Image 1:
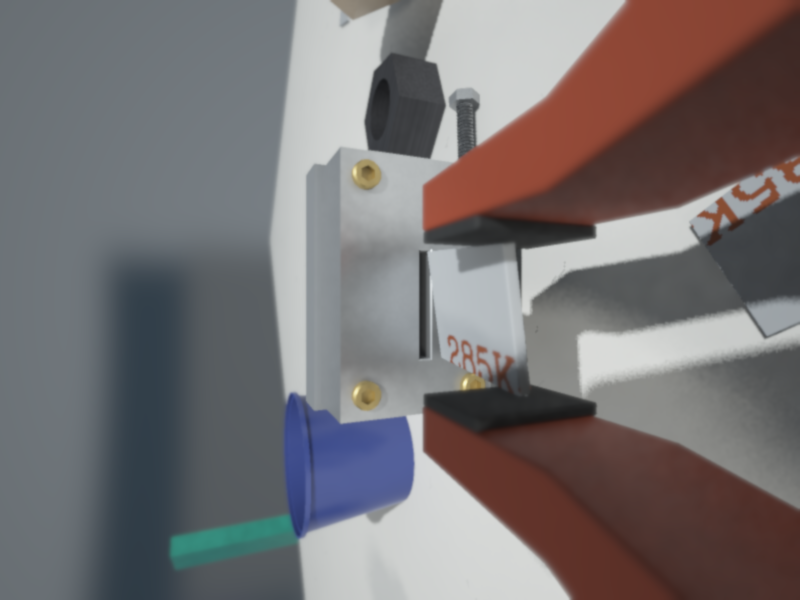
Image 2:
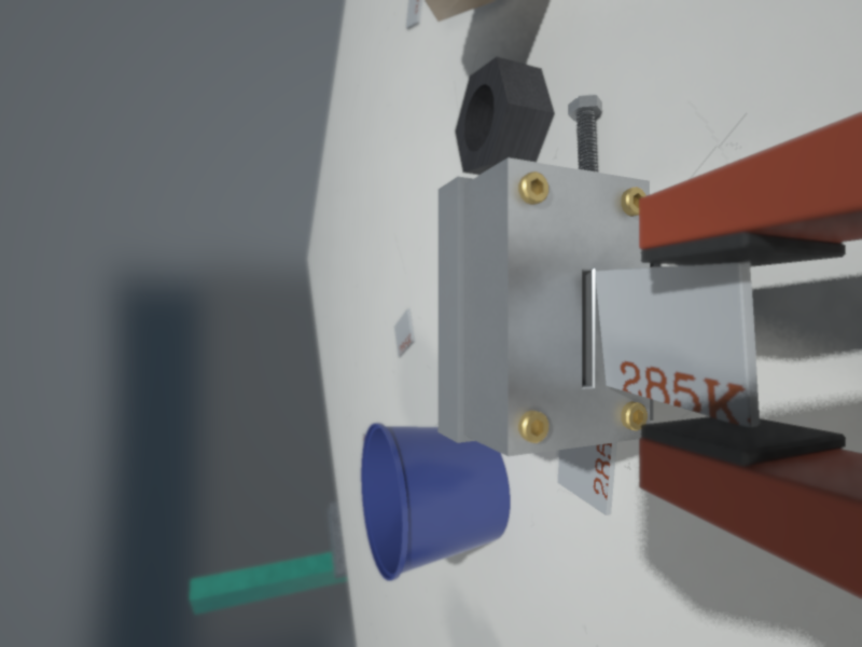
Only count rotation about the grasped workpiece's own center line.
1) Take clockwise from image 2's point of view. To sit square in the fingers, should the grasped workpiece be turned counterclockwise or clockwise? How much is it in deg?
clockwise, 9°

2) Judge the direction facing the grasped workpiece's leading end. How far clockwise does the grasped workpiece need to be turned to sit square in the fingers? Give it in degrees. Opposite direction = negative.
-9

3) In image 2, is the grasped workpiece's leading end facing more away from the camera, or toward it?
away

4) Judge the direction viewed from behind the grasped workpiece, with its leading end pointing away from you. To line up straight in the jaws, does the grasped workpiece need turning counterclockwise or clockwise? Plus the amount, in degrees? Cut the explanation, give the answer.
clockwise, 9°
